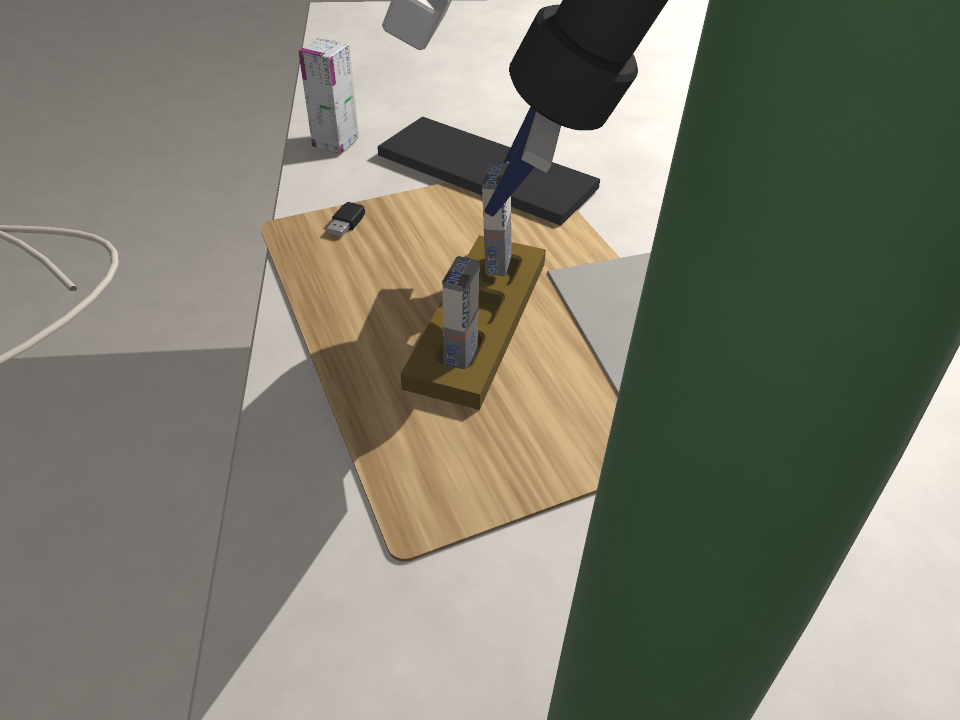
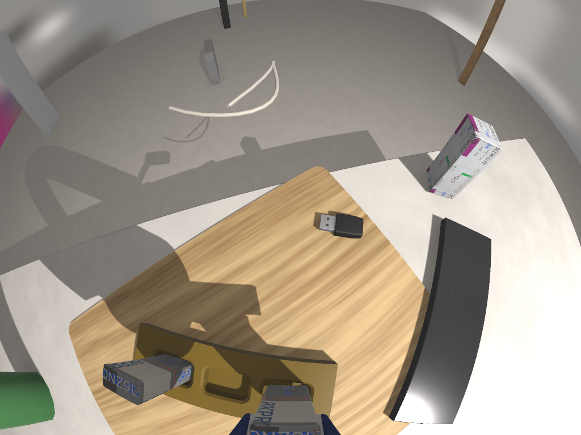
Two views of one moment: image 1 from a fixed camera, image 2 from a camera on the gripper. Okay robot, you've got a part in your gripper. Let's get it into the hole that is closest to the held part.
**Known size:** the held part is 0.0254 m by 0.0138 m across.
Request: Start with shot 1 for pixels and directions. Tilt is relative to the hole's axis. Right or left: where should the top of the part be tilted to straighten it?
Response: right
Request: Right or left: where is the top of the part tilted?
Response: left
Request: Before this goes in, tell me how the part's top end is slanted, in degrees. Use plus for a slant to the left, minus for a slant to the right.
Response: +3°
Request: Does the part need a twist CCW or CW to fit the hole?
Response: It needs a 7° twist CW.
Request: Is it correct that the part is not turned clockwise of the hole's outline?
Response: Yes
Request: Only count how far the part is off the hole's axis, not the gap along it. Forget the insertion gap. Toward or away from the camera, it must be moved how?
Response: Toward the camera
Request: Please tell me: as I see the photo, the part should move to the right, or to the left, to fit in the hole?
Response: To the right
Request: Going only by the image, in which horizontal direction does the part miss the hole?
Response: Leftward
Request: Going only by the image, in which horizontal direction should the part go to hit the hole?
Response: Rightward
